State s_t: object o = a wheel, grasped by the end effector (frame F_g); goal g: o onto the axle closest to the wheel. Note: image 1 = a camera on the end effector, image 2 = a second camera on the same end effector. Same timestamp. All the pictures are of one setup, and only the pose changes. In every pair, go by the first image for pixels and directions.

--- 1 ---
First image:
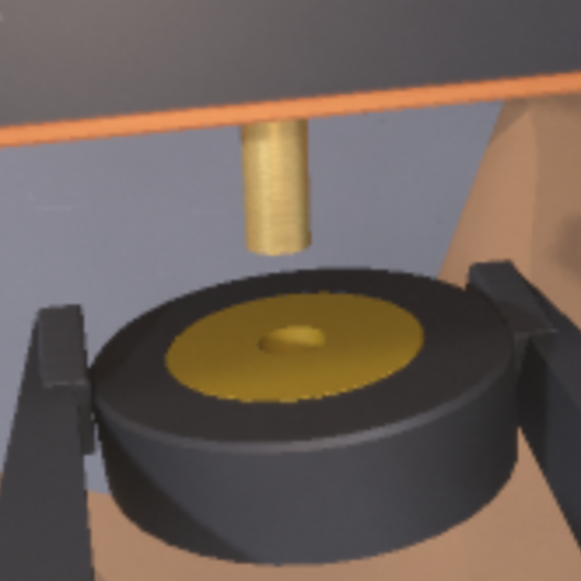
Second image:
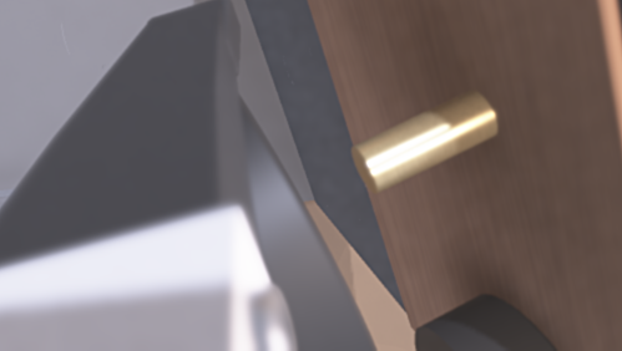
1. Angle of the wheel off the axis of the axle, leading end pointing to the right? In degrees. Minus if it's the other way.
-4
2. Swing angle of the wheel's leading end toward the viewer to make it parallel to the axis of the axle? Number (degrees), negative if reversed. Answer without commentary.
-2
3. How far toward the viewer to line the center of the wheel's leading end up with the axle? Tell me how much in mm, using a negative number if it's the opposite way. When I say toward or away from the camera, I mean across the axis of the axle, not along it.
0.2
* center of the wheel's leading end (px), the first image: (291, 341)
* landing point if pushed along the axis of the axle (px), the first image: (288, 244)

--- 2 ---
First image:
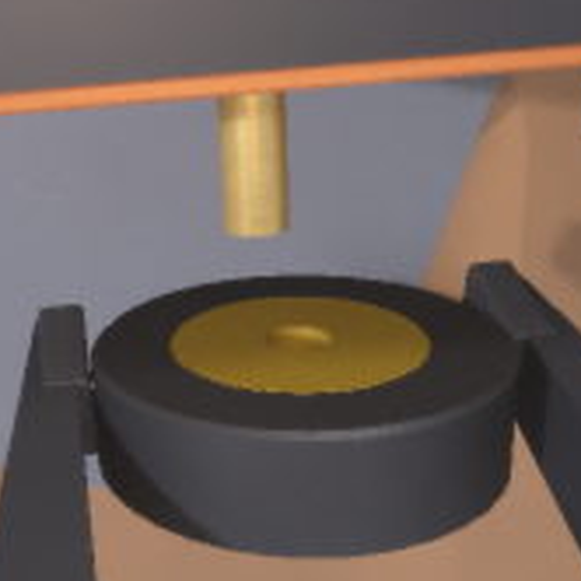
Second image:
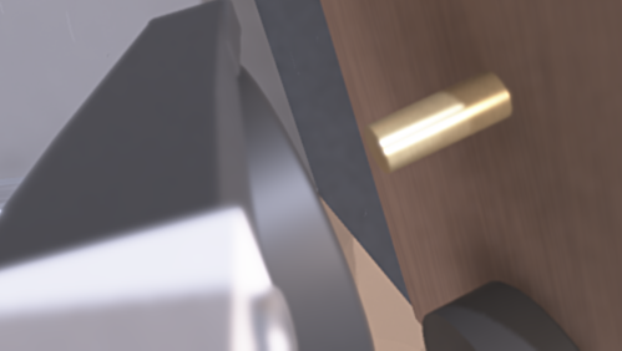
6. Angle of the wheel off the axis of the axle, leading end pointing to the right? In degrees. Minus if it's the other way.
1
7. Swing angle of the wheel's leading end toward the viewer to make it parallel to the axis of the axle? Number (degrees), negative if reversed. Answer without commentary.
0
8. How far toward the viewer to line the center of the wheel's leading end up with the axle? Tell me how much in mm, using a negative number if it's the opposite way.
1.6
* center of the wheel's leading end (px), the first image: (297, 339)
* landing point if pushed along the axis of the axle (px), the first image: (295, 223)

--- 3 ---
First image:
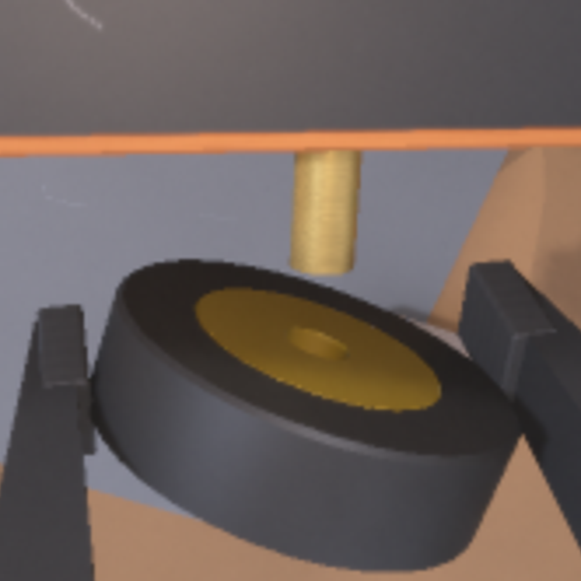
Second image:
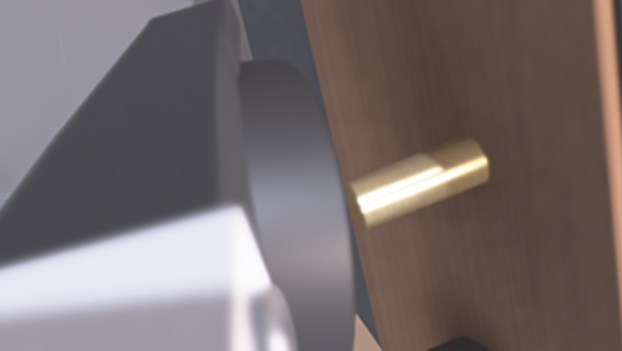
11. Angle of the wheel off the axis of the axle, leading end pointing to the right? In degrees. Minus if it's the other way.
16
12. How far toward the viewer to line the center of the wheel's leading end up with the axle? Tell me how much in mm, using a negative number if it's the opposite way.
-0.4
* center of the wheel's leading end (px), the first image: (317, 343)
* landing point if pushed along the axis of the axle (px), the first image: (321, 266)

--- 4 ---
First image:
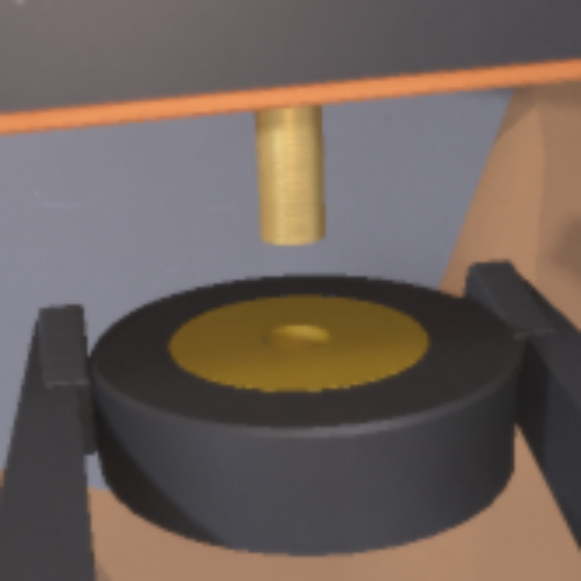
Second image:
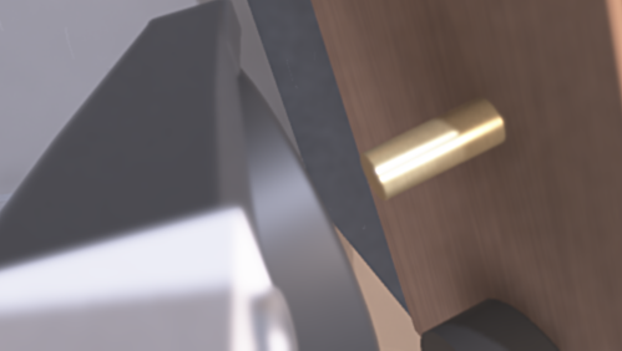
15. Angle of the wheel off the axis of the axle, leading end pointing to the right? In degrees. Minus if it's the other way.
0
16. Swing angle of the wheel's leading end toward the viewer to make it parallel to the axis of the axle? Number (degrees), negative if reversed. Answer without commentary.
0
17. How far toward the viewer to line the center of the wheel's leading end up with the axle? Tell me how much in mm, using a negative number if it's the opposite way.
0.0
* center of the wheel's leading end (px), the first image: (296, 337)
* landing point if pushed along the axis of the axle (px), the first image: (292, 235)

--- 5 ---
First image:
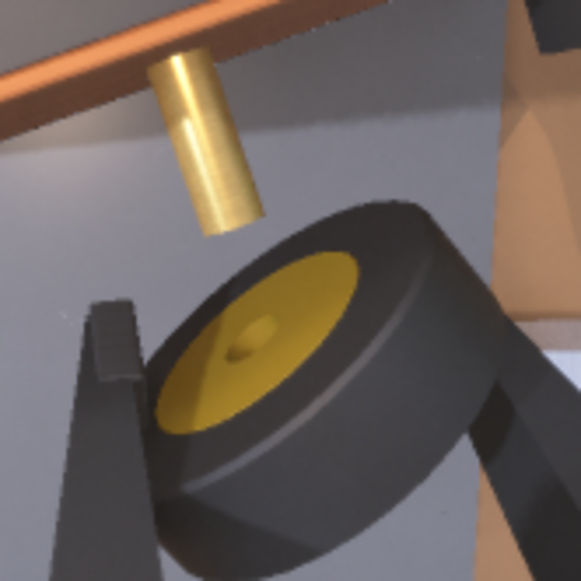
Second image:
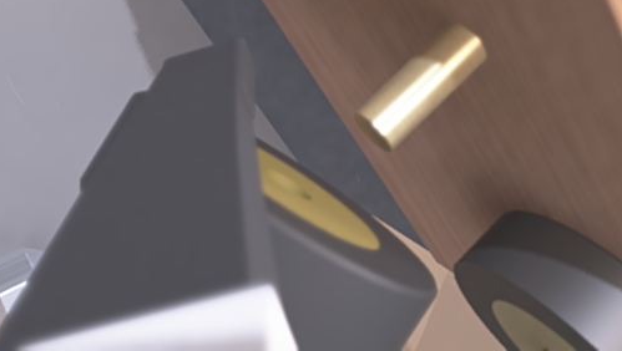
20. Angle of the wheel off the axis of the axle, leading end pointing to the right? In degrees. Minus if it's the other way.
-21
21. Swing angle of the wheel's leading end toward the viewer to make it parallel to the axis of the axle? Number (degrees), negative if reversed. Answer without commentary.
-9
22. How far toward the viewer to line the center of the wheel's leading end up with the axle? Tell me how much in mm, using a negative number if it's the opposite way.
2.5
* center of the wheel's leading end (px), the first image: (252, 338)
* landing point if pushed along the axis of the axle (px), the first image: (214, 229)

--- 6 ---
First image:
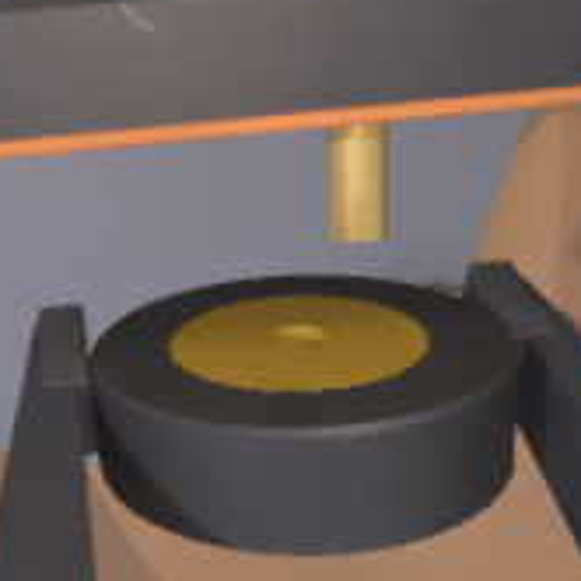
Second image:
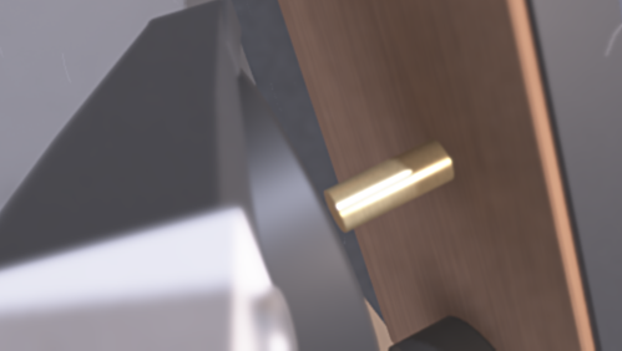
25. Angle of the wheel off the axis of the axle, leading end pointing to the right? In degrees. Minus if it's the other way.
0
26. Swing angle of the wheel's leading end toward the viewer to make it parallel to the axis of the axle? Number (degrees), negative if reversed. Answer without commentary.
0
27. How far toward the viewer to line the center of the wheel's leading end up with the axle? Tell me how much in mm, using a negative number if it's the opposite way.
-16.4
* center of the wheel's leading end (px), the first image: (296, 337)
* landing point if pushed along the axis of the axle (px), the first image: (293, 270)
